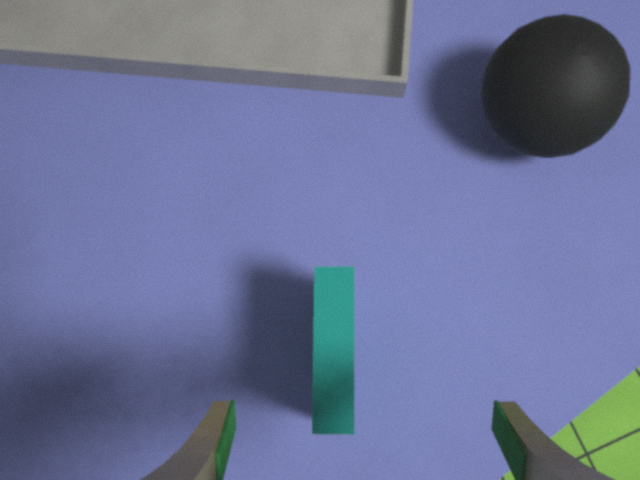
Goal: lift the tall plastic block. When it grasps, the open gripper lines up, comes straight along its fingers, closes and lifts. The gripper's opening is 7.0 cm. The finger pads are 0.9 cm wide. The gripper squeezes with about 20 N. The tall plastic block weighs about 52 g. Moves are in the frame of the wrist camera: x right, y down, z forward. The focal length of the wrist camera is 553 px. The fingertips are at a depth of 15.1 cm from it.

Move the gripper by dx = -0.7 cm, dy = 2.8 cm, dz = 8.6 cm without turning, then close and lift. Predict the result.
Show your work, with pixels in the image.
Open fingertips: (250, 415) and (414, 415)
Their height above the table: 2.4 cm
Way in: clear.
The fingers overlap it by 1.6 cm from their tips.
Width at the pads: 1.5 cm
Once gripped, the pads press on it head-on.
Weight: about 52 g
Center of mass: (333, 350)
The pads can hold that.
Answer: It's held firmly, and lifts cleanly.
